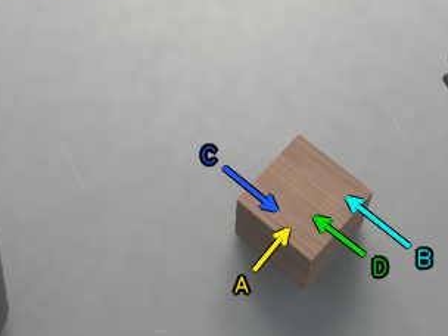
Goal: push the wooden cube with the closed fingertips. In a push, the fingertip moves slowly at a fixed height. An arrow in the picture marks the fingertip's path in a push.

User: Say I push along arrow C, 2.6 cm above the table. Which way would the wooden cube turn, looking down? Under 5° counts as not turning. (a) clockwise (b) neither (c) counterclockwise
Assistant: c
